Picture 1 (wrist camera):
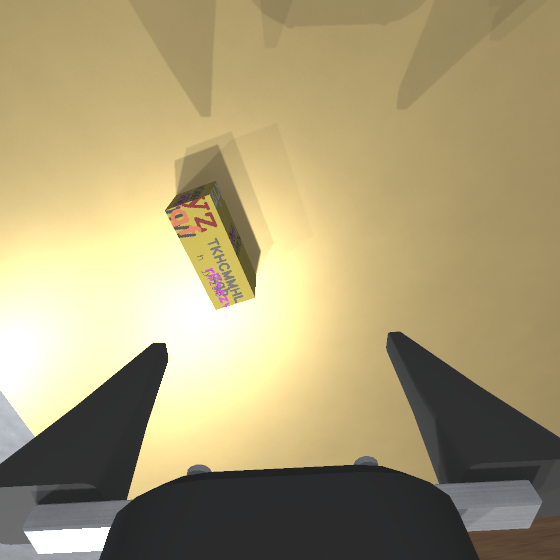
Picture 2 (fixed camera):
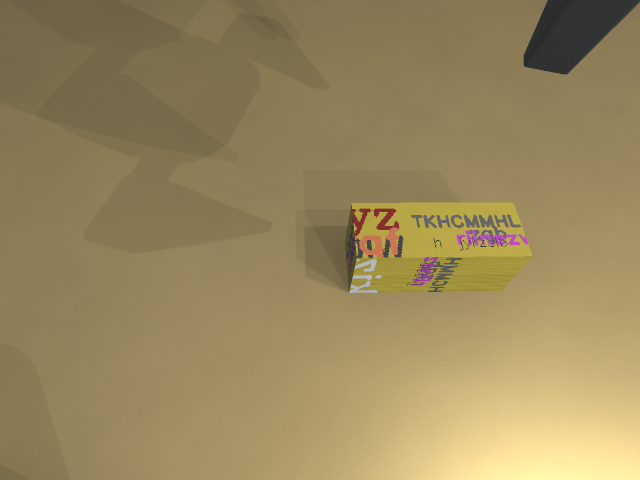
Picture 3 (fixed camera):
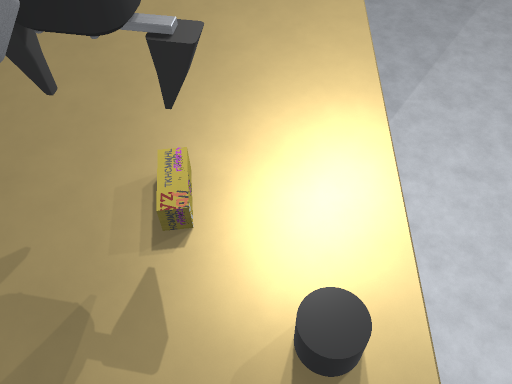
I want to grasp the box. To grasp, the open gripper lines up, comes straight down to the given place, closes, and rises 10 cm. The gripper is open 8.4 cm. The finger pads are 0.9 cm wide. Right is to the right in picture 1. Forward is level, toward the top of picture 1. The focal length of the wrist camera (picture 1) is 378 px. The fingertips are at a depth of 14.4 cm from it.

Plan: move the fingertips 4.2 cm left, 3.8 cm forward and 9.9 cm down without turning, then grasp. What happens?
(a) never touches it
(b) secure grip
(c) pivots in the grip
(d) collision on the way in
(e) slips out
e

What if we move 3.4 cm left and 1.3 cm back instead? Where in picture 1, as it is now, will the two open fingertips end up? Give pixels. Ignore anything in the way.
(84, 378) and (297, 368)

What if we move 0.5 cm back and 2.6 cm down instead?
(181, 321) and (369, 313)

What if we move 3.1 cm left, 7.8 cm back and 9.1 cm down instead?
(168, 356) and (290, 350)

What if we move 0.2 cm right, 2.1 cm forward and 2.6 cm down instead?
(180, 270) and (381, 261)

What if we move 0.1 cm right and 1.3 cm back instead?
(175, 375) and (385, 365)

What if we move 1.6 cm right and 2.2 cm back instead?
(214, 392) and (417, 383)

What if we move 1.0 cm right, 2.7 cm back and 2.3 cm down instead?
(209, 364) and (387, 355)

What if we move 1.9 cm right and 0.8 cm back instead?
(219, 366) and (431, 356)
